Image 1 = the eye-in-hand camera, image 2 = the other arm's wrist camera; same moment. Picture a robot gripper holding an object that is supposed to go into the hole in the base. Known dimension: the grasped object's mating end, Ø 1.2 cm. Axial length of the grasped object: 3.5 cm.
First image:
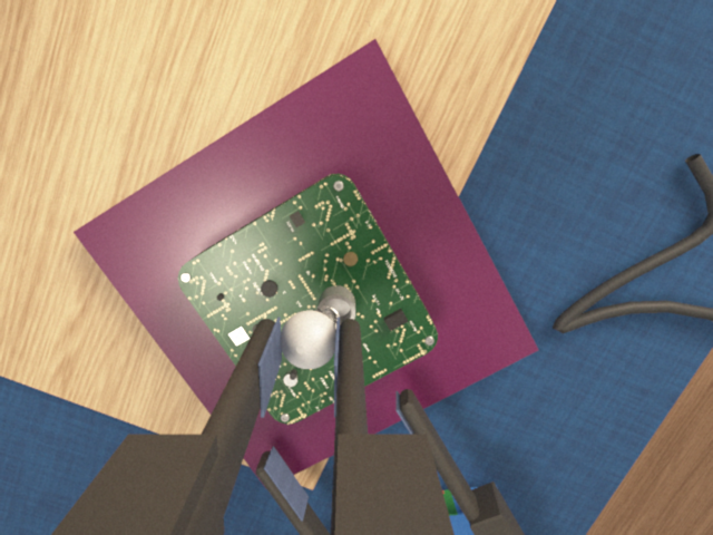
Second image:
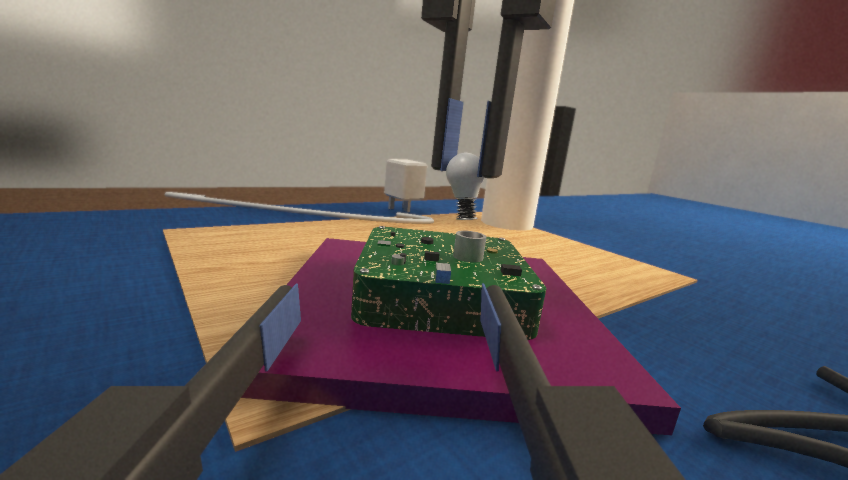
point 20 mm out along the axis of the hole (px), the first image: [334, 331]
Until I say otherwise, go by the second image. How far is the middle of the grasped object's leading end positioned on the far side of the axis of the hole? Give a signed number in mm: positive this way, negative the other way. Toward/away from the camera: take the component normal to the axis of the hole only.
1.5
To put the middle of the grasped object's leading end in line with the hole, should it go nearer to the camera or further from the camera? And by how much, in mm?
nearer, 1.5 mm
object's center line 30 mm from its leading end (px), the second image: [465, 163]
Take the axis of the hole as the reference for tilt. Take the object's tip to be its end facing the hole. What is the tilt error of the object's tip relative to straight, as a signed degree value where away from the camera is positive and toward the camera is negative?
-9°
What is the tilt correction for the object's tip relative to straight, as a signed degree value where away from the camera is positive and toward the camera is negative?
+9°
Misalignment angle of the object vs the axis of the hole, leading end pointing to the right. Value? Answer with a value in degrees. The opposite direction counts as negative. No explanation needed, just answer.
9
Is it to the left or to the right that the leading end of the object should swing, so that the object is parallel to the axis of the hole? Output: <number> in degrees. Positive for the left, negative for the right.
9
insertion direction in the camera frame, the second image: [-0.10, 0.96, 0.27]
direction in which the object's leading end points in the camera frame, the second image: [0.04, 0.99, 0.11]
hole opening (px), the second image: [471, 234]
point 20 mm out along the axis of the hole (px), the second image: [476, 198]
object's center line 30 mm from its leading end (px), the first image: [305, 344]
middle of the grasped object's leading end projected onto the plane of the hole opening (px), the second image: [464, 233]
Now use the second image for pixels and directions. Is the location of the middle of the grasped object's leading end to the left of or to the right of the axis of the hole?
left
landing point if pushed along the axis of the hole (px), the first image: [327, 312]
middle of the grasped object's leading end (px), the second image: [466, 219]
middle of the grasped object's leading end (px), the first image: [326, 319]
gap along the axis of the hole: 7.7 mm
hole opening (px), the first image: [336, 313]
